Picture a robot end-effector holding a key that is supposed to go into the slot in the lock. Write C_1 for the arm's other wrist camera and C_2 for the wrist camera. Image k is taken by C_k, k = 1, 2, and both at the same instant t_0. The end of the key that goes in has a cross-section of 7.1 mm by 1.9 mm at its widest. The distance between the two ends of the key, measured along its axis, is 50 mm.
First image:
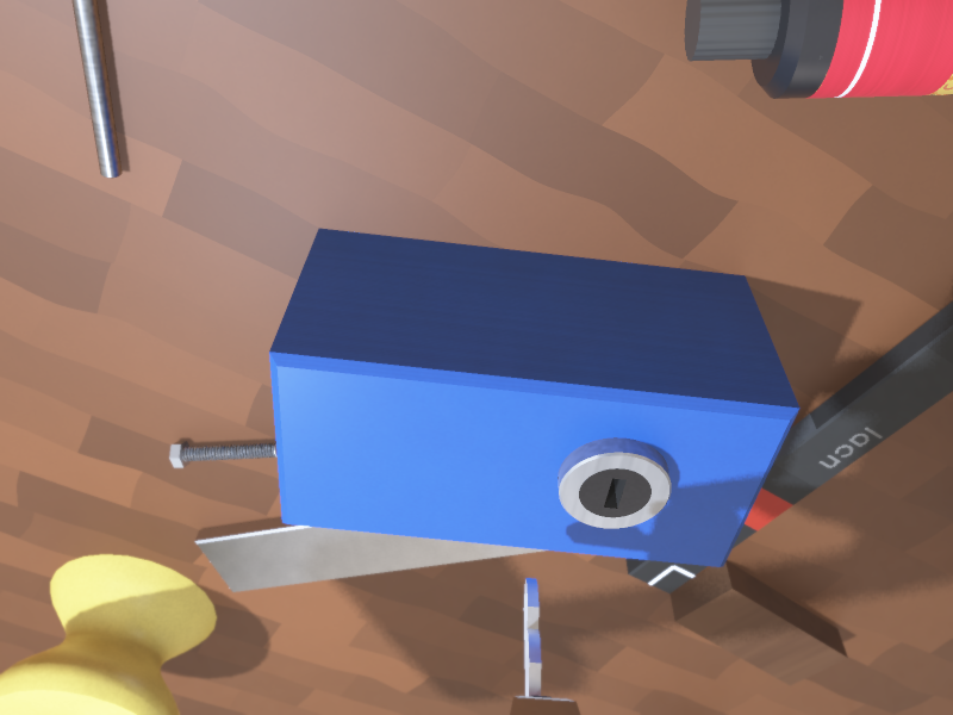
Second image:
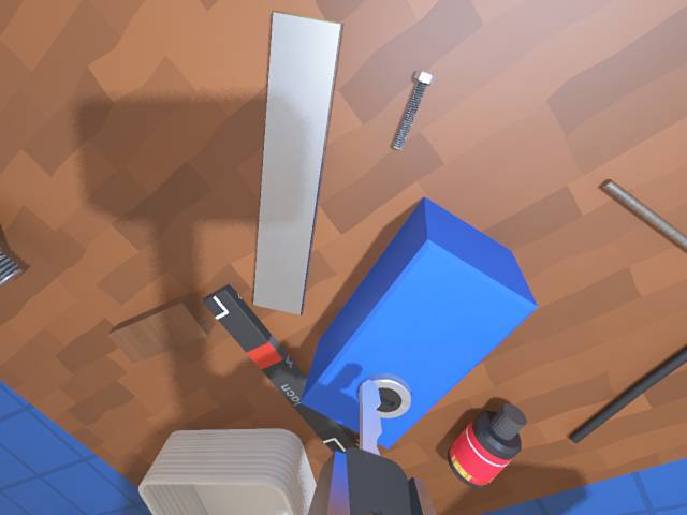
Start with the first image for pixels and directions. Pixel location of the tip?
[530, 582]

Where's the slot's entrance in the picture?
[615, 493]

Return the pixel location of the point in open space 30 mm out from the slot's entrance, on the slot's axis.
[633, 642]

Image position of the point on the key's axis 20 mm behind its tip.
[533, 677]

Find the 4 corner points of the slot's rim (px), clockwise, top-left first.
[612, 478], [626, 479], [617, 508], [603, 507]

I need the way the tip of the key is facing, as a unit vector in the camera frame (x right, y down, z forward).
[0.03, -0.52, 0.85]

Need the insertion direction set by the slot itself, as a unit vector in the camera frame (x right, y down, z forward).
[0.04, -0.62, 0.78]

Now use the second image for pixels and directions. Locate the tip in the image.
[370, 382]

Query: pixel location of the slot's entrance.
[384, 400]

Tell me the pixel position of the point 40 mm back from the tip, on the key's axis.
[373, 497]

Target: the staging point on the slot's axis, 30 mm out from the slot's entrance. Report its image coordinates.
[379, 469]

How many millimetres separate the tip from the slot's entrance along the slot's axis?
11 mm

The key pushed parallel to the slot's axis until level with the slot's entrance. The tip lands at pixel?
[372, 361]

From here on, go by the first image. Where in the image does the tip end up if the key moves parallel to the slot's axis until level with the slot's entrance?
[529, 535]

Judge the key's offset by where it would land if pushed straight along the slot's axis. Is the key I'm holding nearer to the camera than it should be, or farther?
It's farther than it should be.

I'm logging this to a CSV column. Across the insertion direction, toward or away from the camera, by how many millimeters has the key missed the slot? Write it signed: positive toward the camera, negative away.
-11

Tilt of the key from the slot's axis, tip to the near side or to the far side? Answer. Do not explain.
far side

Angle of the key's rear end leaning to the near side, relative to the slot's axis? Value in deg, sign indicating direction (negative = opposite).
7

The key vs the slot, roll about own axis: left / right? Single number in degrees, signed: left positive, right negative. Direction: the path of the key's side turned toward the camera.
3

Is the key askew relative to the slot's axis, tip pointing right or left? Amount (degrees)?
left, 1 degree
